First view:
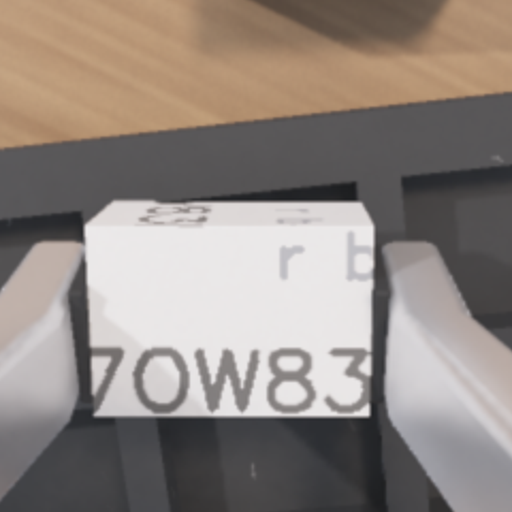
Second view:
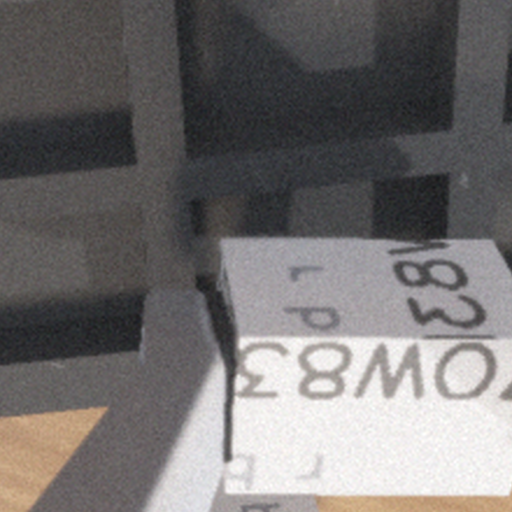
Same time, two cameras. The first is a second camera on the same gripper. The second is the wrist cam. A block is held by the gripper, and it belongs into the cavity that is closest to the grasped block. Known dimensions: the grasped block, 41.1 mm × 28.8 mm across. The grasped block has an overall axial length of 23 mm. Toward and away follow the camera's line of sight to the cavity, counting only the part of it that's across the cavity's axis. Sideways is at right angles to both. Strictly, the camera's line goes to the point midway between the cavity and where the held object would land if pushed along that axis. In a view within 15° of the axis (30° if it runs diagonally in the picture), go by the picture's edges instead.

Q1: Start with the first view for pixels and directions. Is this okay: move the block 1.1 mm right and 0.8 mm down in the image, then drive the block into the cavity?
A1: Not yet. Turn the block 6.6 deg counterclockwise, as seen from its rear end. Then make that move, and push it straight in.
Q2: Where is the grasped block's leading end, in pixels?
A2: (238, 286)
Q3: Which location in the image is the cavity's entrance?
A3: (249, 274)
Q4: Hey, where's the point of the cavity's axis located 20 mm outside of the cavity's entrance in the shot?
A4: (241, 301)
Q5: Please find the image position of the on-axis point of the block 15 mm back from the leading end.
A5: (233, 309)
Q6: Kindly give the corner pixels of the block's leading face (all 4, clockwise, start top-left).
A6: (113, 201), (360, 202), (357, 367), (119, 367)
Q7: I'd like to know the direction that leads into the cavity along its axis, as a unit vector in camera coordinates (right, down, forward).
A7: [0.03, -0.22, 0.97]
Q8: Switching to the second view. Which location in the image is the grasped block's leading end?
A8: (345, 314)
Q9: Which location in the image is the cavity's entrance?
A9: (320, 262)
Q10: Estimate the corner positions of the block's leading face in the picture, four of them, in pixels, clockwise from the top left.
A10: (220, 237), (491, 239), (460, 385), (209, 383)
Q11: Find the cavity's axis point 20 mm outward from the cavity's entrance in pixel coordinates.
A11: (350, 339)
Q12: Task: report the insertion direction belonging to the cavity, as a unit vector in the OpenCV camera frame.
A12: [-0.03, -0.46, 0.89]
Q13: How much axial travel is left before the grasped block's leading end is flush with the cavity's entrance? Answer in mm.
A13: 12.9 mm
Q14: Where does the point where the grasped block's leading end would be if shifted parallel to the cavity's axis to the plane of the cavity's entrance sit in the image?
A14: (326, 266)
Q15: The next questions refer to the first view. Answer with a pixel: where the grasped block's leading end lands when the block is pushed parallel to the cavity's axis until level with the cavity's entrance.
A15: (243, 269)
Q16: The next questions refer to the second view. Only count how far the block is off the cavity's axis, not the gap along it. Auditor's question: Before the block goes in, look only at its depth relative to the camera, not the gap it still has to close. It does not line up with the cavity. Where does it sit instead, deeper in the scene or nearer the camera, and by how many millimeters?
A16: Deeper in the scene, 1.2 mm
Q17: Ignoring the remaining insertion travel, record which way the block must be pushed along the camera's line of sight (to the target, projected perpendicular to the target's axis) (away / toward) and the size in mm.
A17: Toward, 1.2 mm
